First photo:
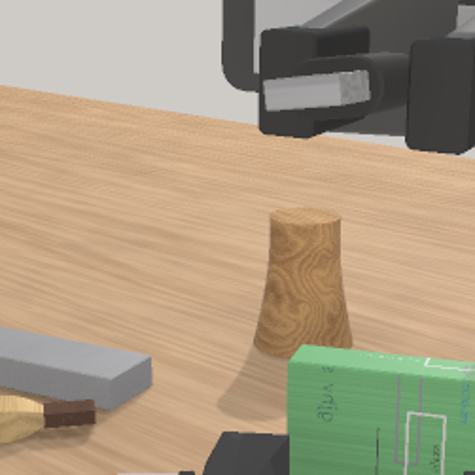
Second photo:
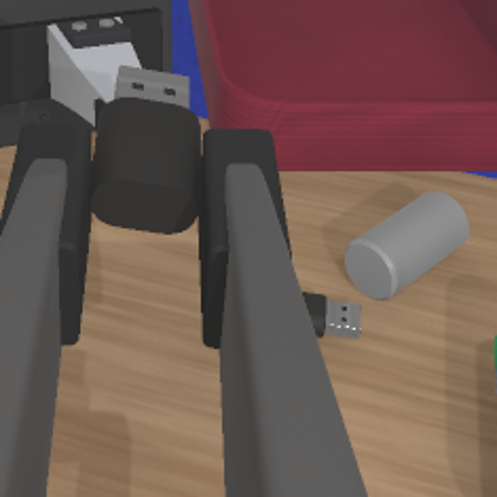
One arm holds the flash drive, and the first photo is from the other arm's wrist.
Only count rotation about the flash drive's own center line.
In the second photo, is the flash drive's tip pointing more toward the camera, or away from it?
Away
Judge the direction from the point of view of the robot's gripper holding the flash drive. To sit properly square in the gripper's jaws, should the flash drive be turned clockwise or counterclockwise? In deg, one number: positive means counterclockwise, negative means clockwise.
9
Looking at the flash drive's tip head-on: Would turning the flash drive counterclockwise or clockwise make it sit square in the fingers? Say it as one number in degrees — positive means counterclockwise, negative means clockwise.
-9
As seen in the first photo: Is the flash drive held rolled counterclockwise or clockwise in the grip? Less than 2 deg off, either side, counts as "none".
Counterclockwise
